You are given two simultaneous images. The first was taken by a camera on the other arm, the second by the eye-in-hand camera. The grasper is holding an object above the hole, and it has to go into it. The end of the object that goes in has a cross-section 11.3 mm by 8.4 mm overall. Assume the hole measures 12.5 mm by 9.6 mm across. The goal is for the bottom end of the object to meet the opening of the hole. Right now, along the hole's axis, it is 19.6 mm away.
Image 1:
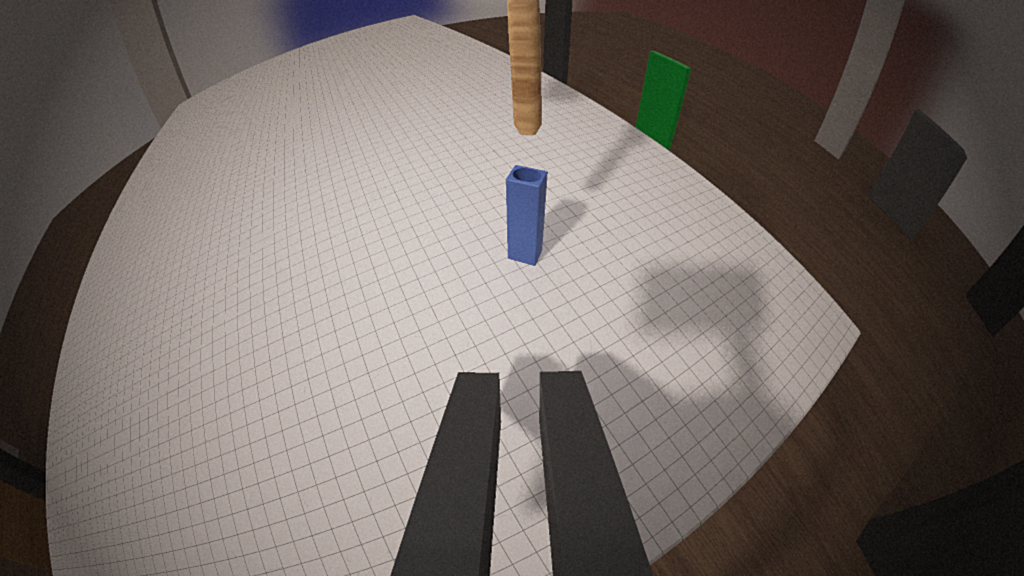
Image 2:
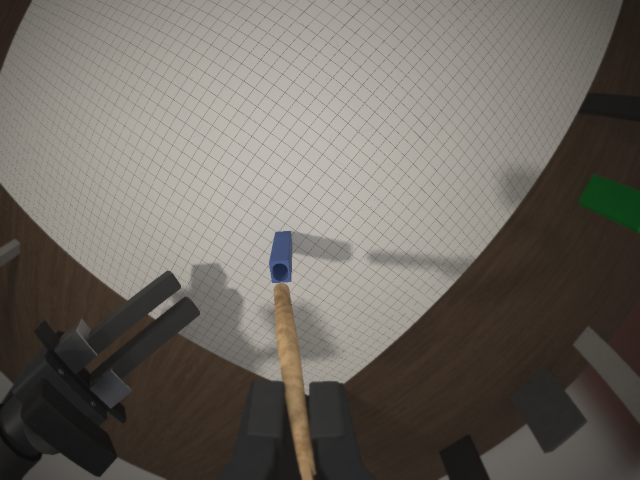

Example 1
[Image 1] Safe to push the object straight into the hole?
No. Swing the object's back end 3 degrees to the right and 7 degrees toward the viewer, pivoting on its leading end. Shift the object 2 mm toward the viewer. Then slide it straight in.
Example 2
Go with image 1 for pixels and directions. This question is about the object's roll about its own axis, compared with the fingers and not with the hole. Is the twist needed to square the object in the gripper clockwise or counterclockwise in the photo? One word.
clockwise
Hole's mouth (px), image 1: (527, 174)
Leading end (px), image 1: (528, 133)
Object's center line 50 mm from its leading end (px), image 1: (523, 8)
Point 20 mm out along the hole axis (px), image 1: (527, 134)
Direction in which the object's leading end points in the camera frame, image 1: [0.05, 0.70, 0.71]
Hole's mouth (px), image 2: (280, 272)
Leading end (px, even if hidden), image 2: (281, 288)
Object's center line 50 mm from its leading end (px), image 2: (288, 347)
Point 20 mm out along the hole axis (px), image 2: (278, 290)
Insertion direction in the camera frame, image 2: [-0.08, -0.39, 0.92]
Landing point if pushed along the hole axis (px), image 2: (283, 271)
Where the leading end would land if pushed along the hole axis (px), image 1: (527, 172)
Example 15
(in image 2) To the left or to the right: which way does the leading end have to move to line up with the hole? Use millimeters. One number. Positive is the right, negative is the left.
-2
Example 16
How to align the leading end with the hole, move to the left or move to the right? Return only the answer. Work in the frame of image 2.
Left
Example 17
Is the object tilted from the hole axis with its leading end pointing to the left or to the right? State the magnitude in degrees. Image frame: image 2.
Left, 5 degrees
